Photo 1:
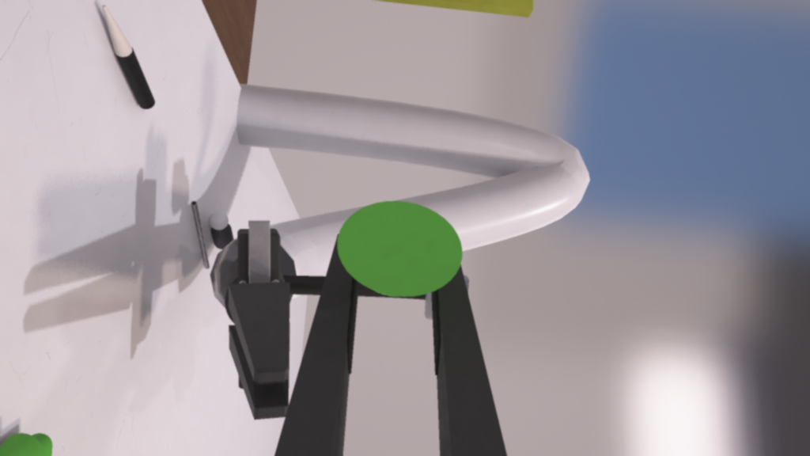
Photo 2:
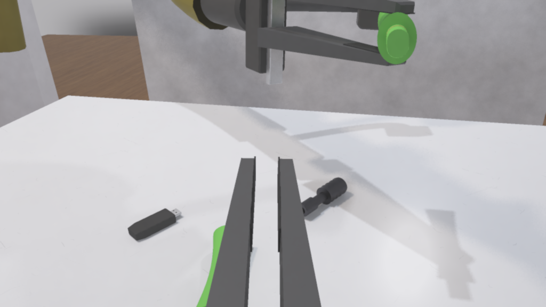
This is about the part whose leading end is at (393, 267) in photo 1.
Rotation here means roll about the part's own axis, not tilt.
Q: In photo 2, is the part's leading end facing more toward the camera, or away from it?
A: Toward

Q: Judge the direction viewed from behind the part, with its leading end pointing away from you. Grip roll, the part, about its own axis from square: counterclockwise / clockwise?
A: Clockwise

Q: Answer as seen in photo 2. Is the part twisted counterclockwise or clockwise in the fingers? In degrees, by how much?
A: Counterclockwise, 8 degrees
